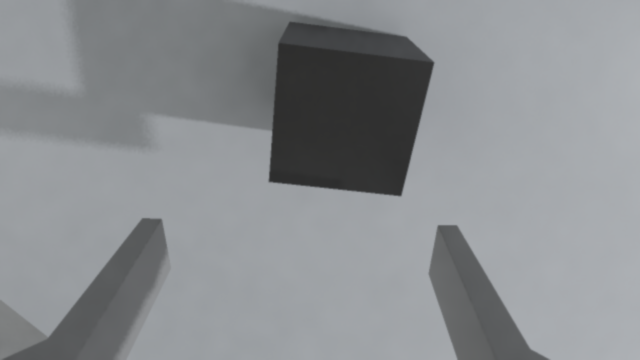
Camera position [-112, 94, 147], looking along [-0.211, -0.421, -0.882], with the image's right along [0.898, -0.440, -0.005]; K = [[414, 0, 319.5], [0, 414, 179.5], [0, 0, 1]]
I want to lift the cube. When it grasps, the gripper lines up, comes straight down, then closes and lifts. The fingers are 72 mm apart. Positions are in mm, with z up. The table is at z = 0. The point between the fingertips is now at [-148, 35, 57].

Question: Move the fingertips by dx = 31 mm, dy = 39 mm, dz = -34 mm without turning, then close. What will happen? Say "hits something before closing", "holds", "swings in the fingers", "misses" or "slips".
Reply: holds
